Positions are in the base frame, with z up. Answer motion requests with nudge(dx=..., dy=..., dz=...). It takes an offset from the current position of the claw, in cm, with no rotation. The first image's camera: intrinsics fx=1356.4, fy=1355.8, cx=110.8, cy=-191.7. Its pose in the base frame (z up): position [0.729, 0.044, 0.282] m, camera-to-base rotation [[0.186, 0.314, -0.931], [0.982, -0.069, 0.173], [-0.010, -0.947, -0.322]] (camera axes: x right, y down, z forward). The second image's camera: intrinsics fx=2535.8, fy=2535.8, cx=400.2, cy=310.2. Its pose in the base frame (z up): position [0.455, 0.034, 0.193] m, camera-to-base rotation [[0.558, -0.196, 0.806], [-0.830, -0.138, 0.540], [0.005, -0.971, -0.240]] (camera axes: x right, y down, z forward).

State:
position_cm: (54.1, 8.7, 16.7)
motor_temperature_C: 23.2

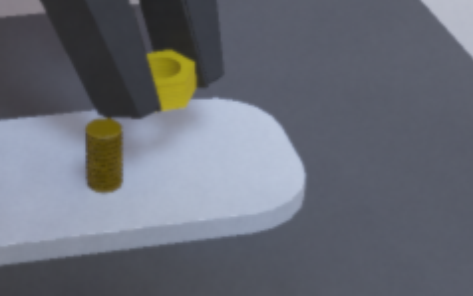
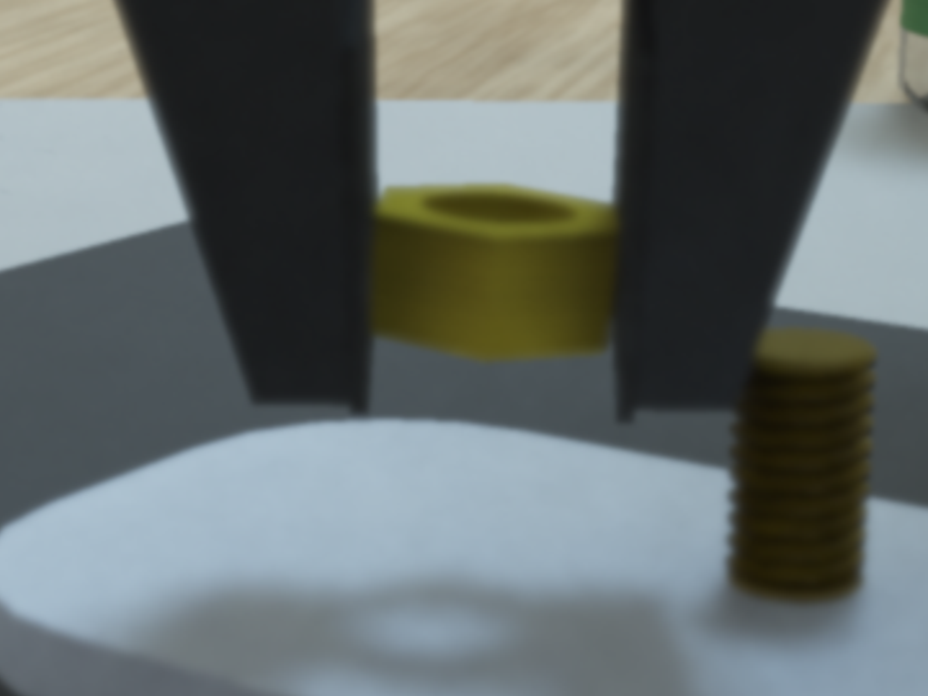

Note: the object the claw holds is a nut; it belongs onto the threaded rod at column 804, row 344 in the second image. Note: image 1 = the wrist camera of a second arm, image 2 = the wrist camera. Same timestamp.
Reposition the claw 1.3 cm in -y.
nudge(dx=0.0, dy=-1.3, dz=0.0)
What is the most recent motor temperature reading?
23.2 C
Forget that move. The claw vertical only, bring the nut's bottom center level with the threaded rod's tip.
nudge(dx=0.0, dy=0.0, dz=0.0)
